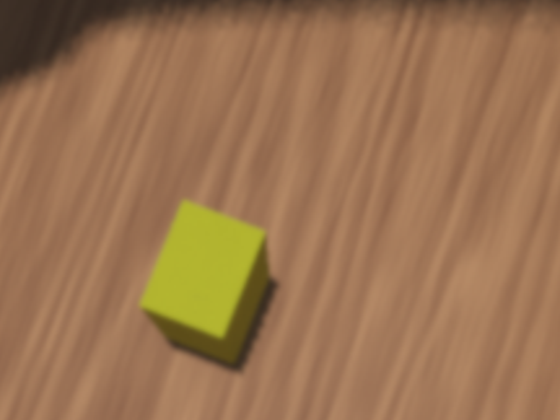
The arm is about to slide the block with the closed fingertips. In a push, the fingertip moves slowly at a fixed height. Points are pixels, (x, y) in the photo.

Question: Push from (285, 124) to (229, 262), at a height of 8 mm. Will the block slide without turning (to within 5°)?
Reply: Yes
